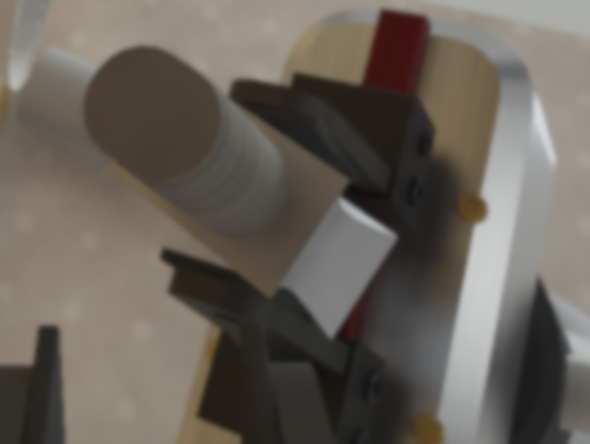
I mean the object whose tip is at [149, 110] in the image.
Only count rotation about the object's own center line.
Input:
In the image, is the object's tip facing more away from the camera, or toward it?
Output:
Toward

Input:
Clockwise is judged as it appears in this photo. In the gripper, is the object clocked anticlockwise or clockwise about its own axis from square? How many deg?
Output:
19.6° clockwise
